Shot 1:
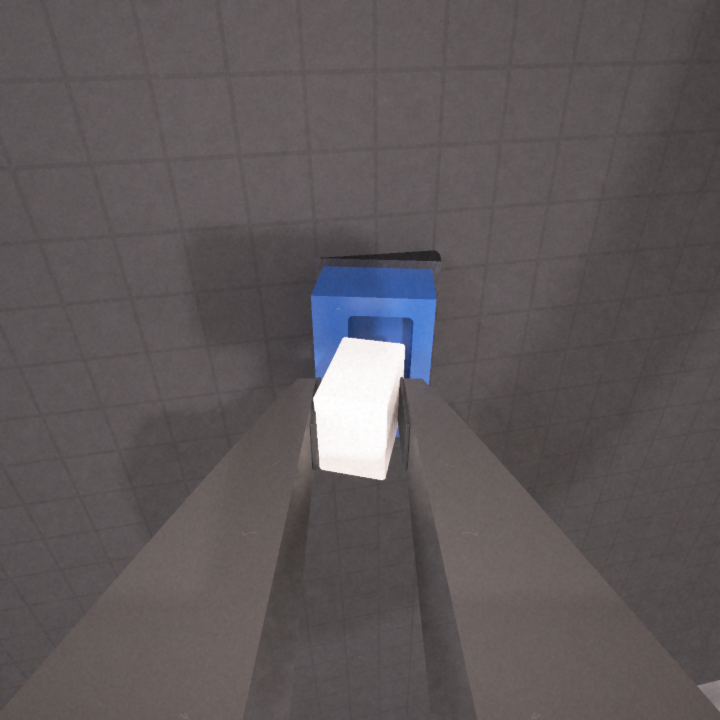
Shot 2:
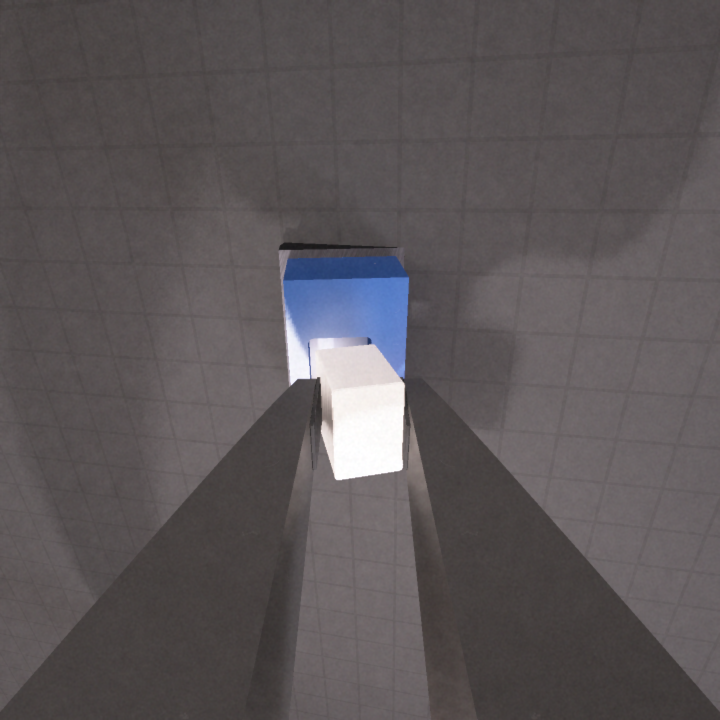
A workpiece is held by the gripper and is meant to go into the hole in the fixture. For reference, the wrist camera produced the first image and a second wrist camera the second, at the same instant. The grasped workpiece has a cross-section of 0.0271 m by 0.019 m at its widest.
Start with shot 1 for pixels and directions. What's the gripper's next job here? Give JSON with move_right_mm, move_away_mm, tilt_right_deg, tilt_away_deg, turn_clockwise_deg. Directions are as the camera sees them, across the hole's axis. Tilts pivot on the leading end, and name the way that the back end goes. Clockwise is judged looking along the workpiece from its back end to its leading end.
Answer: {"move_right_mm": 1.4, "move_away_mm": -1.8, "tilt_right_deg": 8, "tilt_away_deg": -5, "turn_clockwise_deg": 0}
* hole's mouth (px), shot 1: [379, 356]
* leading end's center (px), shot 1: [373, 376]
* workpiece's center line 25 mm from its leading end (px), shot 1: [354, 430]
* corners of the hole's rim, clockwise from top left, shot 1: [347, 315], [413, 317], [409, 393], [348, 390]
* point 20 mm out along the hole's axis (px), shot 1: [376, 390]
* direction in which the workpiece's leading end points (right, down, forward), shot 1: [0.23, -0.56, 0.80]
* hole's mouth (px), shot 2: [340, 376]
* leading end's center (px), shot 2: [346, 386]
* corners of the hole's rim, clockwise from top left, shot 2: [307, 338], [371, 336], [371, 411], [311, 414]
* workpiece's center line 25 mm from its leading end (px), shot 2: [365, 425]
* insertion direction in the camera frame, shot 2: [-0.08, -0.44, 0.89]
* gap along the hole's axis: 9.7 mm
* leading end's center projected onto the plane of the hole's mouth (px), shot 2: [345, 372]
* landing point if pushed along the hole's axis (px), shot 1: [374, 360]
